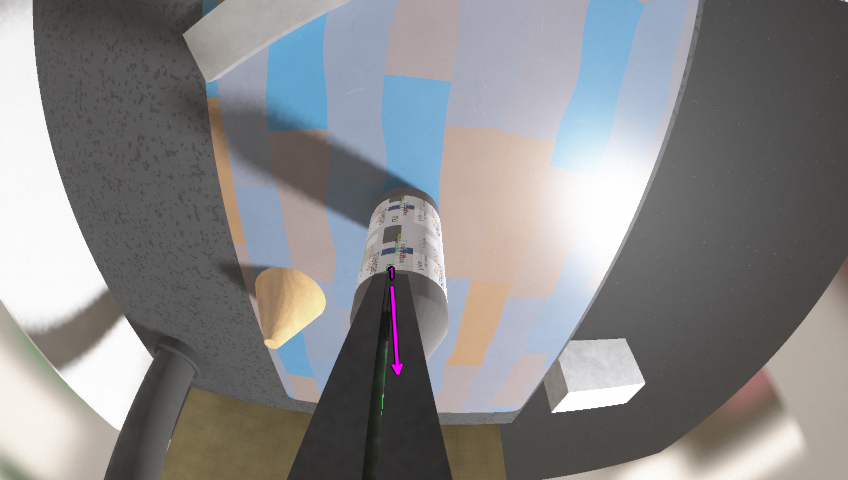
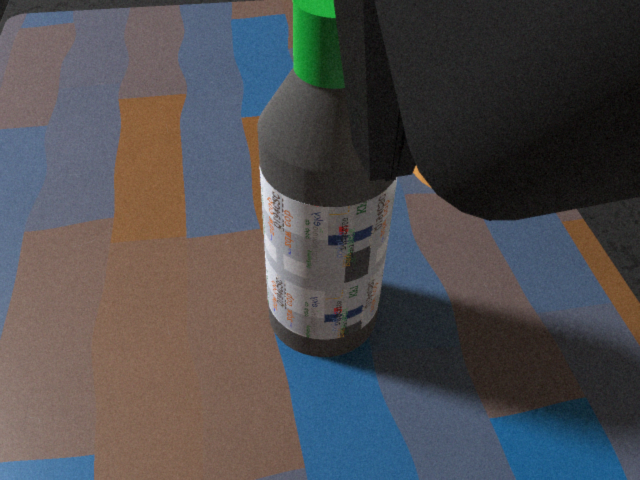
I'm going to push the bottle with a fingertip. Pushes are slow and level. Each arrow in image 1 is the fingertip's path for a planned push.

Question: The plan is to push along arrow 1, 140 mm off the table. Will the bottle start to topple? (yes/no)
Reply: yes

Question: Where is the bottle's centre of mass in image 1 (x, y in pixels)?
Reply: (402, 272)
